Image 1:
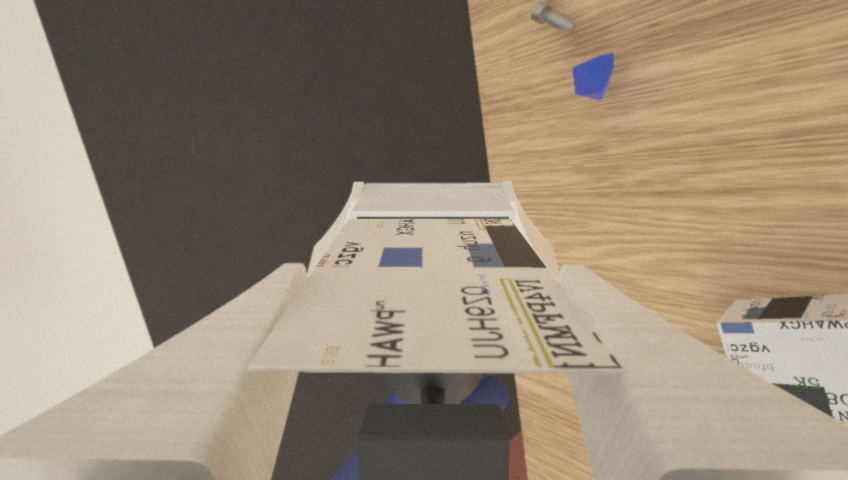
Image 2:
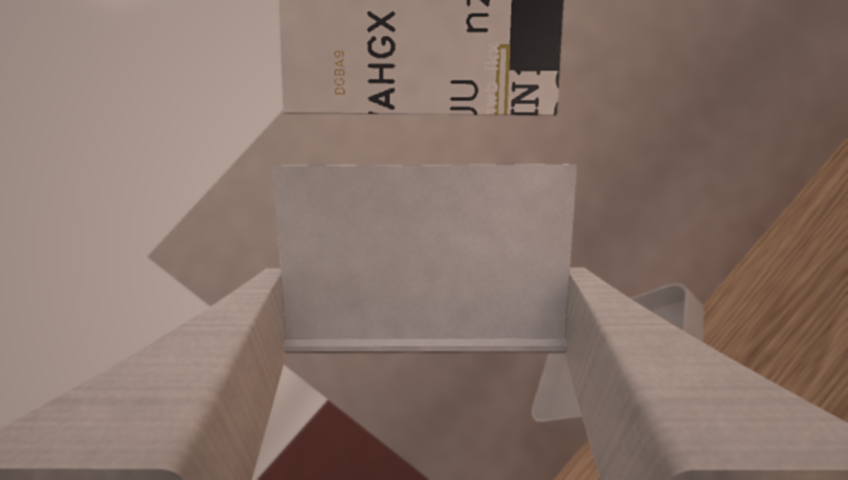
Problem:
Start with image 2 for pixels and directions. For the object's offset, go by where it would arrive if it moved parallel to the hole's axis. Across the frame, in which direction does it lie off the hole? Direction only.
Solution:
left
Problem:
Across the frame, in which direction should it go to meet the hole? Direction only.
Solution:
right
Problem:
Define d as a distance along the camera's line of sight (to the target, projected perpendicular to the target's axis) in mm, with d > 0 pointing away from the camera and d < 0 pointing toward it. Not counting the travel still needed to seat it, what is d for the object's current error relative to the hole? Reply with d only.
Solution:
2.3
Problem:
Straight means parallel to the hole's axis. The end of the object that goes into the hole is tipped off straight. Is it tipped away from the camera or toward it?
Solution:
toward
